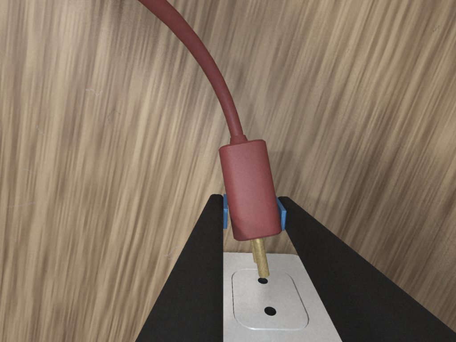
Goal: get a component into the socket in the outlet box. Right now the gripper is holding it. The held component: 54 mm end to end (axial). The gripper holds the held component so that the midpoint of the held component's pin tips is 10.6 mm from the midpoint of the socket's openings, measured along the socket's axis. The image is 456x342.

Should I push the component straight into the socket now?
No. Tilt the component's back end 15° right and 14° toward the camera, pivoting on its leading end. Move the component 3.1 mm right and 2.5 mm toward the camera. Then guide it straight in.

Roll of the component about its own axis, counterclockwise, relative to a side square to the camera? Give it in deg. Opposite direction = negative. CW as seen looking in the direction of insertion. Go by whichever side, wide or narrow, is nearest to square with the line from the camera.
+4

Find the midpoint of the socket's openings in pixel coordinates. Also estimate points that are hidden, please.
(266, 294)

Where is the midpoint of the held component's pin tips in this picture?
(261, 268)

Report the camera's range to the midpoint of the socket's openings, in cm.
12.3 cm

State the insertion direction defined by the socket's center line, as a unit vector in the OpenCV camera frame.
[-0.04, 0.98, 0.21]

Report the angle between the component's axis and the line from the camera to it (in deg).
71°

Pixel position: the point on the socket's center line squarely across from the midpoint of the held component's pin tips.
(268, 273)

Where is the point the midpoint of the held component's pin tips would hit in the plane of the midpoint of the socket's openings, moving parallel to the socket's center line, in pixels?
(259, 289)

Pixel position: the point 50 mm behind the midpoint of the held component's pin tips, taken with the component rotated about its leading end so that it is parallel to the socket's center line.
(269, 157)
